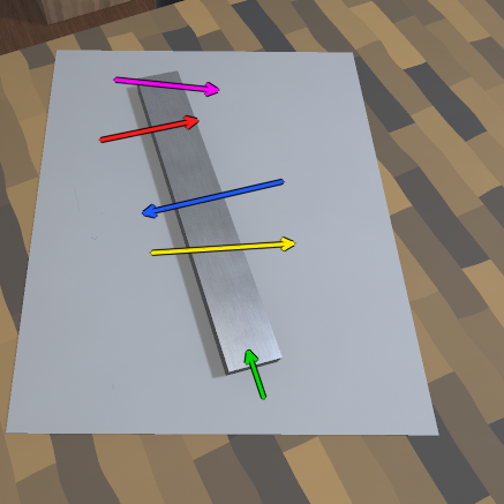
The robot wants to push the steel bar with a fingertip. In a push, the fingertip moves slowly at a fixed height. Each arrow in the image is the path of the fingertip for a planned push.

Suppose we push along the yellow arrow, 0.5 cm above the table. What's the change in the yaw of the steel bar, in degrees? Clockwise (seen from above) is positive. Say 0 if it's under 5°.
-35
